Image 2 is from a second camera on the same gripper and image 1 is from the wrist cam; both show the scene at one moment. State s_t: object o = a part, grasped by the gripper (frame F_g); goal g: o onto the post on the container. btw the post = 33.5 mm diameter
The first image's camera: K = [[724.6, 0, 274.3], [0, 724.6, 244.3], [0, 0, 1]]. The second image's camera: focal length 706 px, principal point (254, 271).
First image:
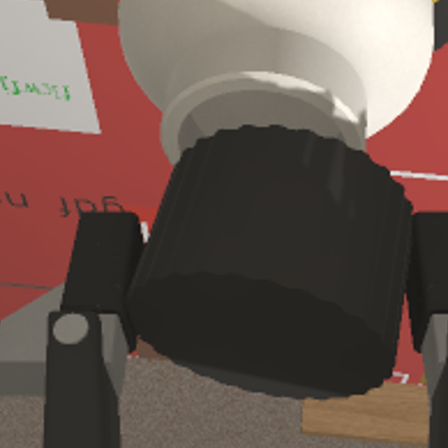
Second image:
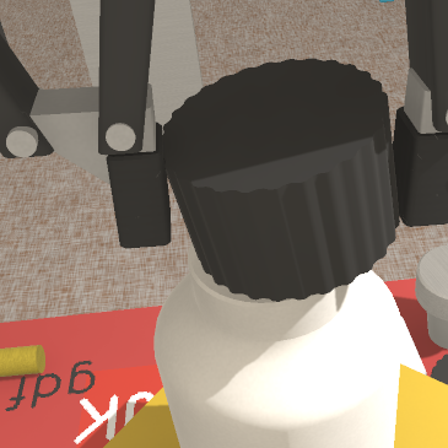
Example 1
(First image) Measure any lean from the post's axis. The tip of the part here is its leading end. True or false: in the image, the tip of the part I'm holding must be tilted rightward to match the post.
False
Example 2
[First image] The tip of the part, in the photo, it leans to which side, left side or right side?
right
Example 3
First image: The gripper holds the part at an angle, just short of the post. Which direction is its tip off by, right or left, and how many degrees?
Right, 7 degrees
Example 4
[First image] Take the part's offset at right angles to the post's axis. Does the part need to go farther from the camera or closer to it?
Closer to the camera, by 4.0 mm.
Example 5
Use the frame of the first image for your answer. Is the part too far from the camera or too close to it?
Too far from the camera, by 4.0 mm.
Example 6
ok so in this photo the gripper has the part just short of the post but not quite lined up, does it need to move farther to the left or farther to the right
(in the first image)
farther to the left
